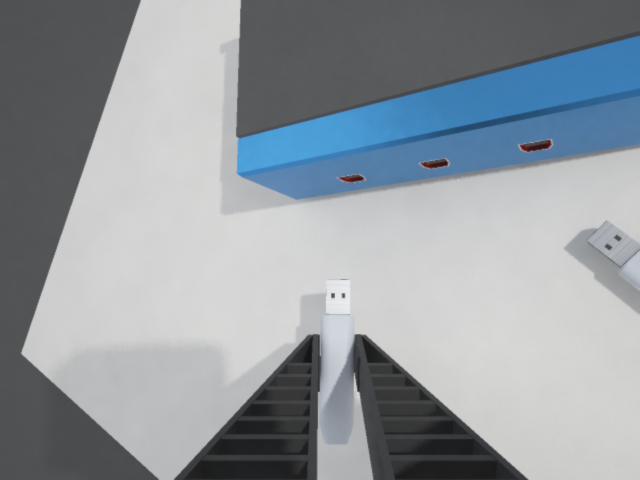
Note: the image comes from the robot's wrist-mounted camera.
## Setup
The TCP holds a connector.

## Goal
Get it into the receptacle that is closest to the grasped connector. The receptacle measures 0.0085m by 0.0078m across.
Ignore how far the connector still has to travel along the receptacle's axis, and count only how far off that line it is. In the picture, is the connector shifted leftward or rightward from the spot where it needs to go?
It's shifted leftward.

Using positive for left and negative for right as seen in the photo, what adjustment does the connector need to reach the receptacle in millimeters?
-5.6 mm

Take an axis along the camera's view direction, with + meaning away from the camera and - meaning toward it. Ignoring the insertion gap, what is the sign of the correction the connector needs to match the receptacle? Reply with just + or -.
+

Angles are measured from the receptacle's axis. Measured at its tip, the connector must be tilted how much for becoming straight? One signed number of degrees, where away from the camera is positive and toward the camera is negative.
-2°

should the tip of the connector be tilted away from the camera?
no

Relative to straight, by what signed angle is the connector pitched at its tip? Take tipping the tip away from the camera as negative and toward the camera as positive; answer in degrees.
-2°
